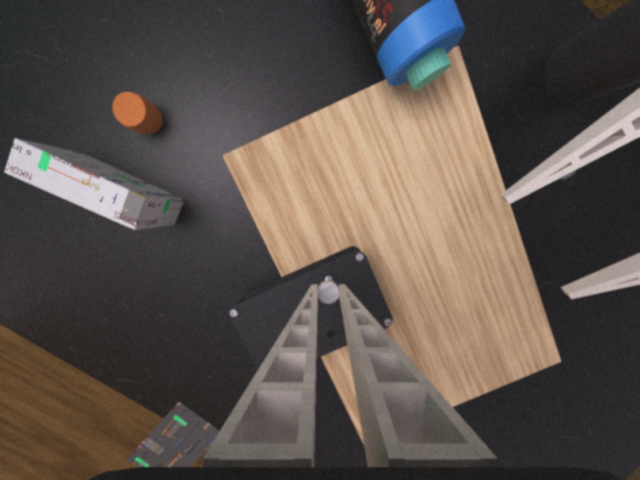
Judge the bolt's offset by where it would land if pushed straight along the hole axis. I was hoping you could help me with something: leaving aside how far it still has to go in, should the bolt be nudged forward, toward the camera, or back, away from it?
back

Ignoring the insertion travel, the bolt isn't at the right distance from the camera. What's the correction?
Move it farther from the camera.

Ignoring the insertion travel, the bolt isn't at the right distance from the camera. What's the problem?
It's too close to the camera.

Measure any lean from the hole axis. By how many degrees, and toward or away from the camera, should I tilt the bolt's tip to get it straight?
6 degrees, toward the camera.

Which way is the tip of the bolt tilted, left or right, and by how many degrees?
Right, 3 degrees
